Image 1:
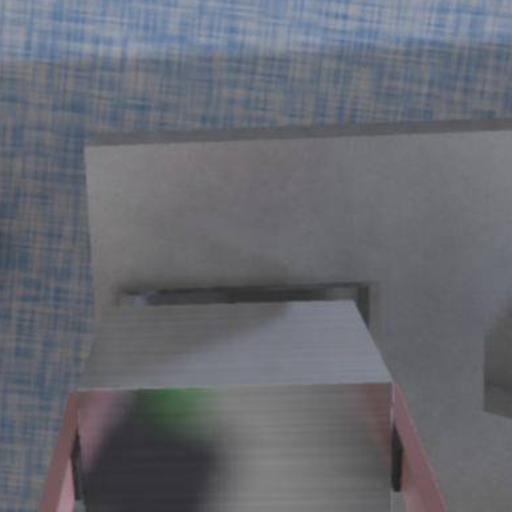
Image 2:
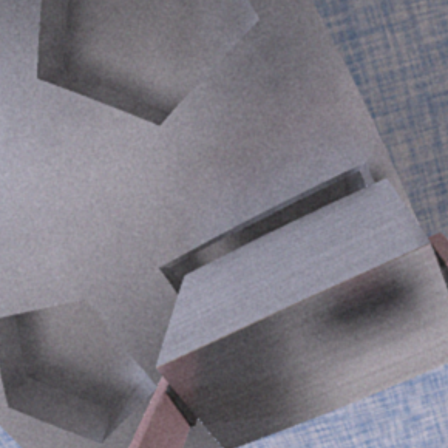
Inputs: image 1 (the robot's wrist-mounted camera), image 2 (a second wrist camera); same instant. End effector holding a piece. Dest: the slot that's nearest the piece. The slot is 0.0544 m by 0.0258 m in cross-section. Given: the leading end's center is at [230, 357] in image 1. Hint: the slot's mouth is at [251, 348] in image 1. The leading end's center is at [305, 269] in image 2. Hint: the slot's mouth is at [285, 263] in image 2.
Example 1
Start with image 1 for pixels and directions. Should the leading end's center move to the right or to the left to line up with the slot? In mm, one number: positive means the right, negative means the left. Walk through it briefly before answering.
Leading end at [230, 357], slot at [251, 348]
Gap along the axis ≈ 6.4 mm
Pushed straight in, it lands at [229, 345]
Its miss has a component of 21.6 px to the left
Scale that way ≈ 4.41 px/mm
Offset = 21.6 / 4.41 = 4.9 mm
So: +4.9
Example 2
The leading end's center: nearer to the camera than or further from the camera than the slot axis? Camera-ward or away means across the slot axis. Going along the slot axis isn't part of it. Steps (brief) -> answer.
Image 1: leading end at [230, 357], slot at [251, 348]
Image 2: leading end at [305, 269], slot at [285, 263]
Let g be the gap along the axis, d the offset away from image 1's camera, and s the offset to the right in image 1
s ≈ -4.9 mm
In image 1 it looks 1.4 mm out along the axis: 0.41 g + 0.91 d + 0.03 s = 1.4
In image 2 it looks 1.6 mm out along the axis: 0.43 g - 0.79 d + 0.44 s = 1.6
Solving: g = 6.5 mm, d = -1.2 mm
So: Nearer
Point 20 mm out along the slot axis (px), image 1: [257, 391]
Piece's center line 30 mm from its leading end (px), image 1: [235, 430]
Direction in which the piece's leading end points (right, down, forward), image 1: [0.00, -0.15, 0.99]
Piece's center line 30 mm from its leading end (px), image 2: [313, 338]
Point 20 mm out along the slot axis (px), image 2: [286, 302]
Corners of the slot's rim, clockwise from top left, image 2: [169, 270], [360, 173], [401, 259], [220, 343]
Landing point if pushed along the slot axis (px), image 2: [304, 258]
